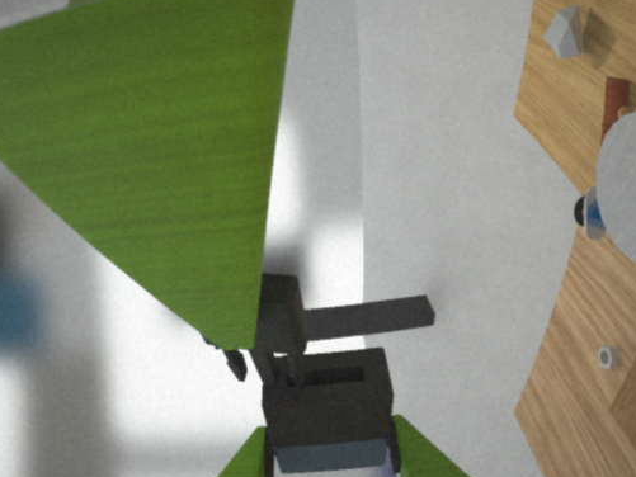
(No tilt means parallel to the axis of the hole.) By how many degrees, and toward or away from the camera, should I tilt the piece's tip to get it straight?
10 degrees, toward the camera.
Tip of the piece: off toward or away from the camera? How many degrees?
Away, 10°
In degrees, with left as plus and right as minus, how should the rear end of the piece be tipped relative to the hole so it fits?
-3°
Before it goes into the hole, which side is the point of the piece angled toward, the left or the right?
It's angled toward the right.
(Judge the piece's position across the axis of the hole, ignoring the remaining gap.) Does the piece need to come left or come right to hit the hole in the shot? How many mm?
Right, 14 mm
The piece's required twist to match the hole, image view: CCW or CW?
CCW
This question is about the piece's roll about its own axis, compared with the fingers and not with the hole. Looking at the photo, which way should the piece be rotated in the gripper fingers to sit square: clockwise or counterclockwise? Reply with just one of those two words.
counterclockwise
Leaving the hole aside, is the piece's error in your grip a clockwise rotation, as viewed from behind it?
Yes
